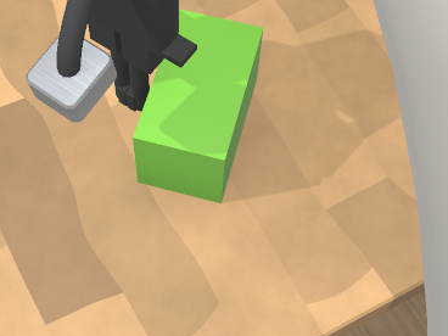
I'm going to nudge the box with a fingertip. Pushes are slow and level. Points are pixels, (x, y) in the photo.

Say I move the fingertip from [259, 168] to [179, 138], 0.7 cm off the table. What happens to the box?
It slides, and turns clockwise by about 40° (seen from above).
